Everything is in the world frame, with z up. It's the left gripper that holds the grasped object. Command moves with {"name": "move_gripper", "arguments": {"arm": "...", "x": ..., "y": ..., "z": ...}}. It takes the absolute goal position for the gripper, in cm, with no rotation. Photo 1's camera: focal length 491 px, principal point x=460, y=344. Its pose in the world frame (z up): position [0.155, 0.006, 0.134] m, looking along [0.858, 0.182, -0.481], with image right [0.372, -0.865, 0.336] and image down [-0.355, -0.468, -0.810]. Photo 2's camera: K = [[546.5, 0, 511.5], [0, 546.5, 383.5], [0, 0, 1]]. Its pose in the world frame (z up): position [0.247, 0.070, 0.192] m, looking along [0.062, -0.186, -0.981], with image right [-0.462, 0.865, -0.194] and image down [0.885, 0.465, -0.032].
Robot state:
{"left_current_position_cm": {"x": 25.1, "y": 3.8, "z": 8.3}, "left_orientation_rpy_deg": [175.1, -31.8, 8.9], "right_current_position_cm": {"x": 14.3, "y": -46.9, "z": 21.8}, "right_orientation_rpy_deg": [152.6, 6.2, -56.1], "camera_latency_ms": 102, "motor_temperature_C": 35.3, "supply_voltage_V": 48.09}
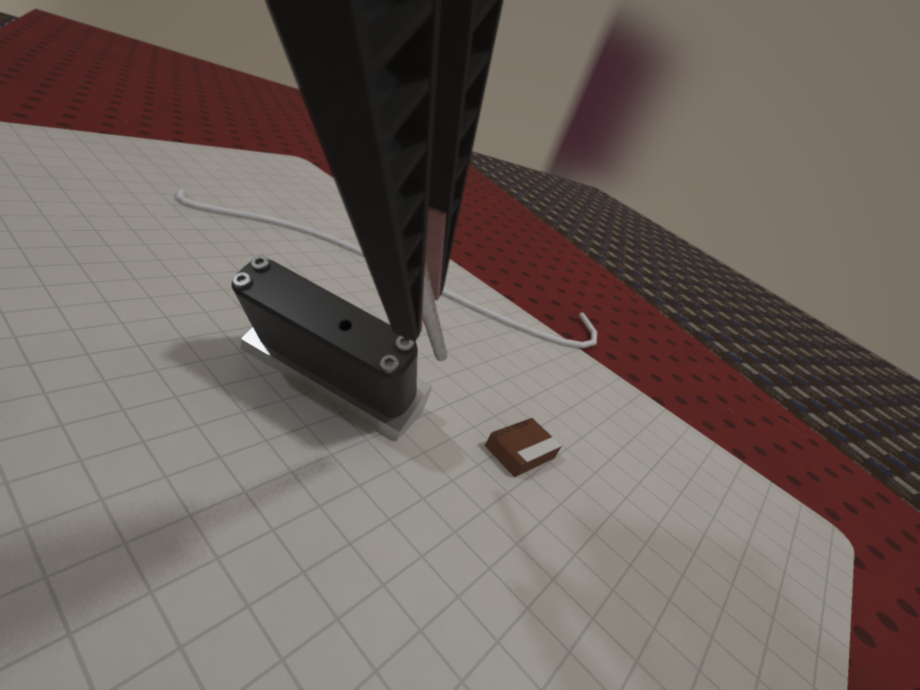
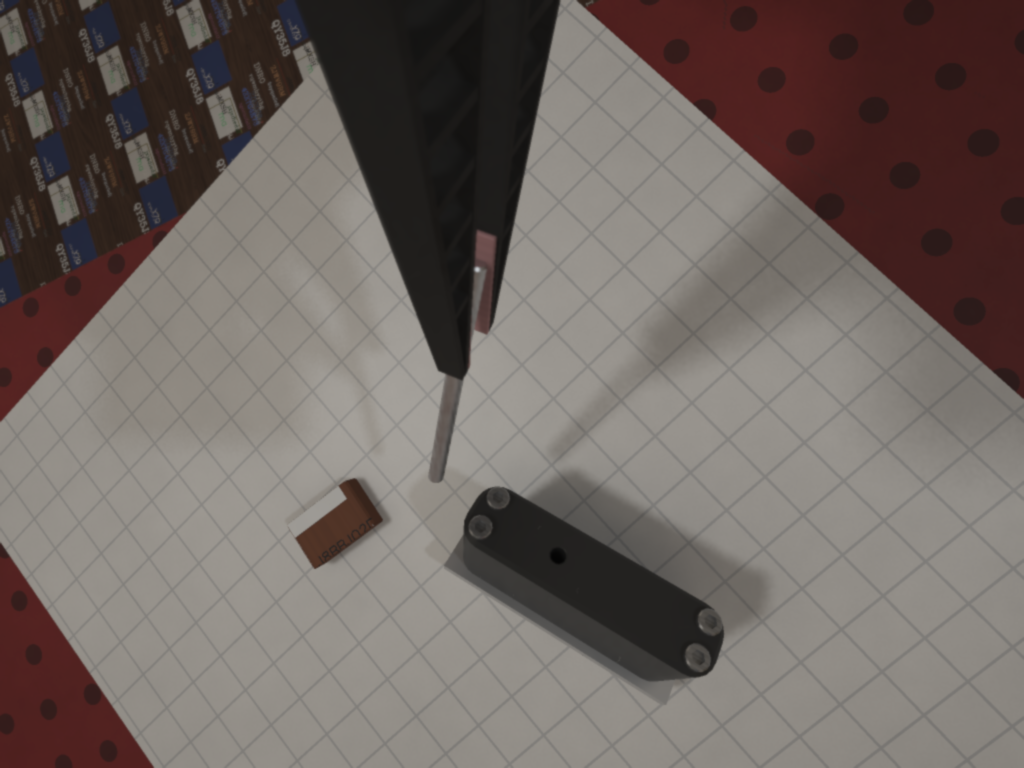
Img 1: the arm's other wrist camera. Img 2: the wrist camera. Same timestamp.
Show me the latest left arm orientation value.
[175.1, -31.8, 8.9]

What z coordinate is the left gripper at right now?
8.3 cm

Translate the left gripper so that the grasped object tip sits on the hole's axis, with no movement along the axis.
{"name": "move_gripper", "arguments": {"arm": "left", "x": 24.9, "y": 7.6, "z": 8.2}}

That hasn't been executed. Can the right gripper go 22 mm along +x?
{"name": "move_gripper", "arguments": {"arm": "right", "x": 16.5, "y": -46.9, "z": 21.8}}
